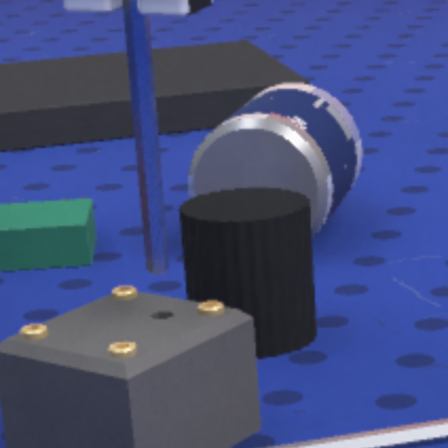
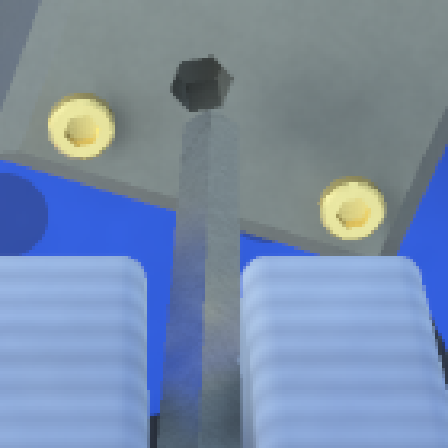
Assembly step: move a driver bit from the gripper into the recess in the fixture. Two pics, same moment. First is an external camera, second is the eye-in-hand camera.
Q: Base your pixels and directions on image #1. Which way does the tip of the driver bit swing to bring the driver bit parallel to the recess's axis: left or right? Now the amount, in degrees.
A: right, 1°

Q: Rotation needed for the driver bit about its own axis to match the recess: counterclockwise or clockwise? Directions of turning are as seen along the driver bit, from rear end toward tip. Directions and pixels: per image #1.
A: clockwise

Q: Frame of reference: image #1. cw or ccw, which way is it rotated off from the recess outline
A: ccw

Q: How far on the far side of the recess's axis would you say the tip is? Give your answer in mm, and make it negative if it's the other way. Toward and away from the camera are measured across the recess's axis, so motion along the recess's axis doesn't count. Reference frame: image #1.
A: 0

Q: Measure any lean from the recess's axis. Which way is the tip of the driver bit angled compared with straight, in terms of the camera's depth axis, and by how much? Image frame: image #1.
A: Away from the camera, 13°

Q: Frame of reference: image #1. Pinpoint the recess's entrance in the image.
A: (162, 315)

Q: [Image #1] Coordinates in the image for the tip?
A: (158, 269)

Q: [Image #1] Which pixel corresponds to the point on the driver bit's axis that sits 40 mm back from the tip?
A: (140, 61)

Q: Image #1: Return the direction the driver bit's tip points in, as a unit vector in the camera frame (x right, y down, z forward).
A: [0.01, 0.80, 0.61]

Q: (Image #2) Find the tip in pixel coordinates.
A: (210, 137)

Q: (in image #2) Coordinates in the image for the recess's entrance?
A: (201, 84)

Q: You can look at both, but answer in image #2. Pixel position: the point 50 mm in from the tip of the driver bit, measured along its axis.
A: (202, 385)

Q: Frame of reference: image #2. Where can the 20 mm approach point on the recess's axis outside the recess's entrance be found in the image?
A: (225, 210)

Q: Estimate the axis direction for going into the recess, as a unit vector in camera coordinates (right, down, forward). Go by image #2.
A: [-0.05, -0.46, 0.89]

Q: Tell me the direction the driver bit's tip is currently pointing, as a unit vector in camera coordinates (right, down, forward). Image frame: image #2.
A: [0.04, -0.27, 0.96]

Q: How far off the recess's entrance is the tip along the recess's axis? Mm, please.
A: 9 mm

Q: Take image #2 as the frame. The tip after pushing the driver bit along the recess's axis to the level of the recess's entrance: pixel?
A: (201, 86)

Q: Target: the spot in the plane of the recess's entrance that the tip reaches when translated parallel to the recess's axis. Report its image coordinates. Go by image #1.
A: (162, 315)
